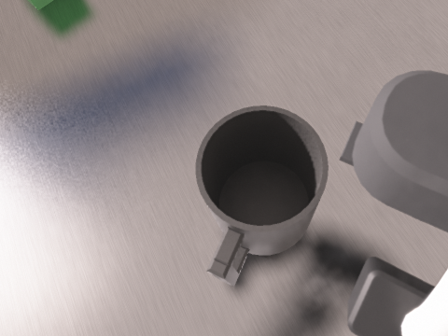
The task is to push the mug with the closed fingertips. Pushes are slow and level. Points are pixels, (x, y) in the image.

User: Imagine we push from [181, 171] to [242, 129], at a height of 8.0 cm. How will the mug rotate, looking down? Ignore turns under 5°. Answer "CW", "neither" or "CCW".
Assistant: CW
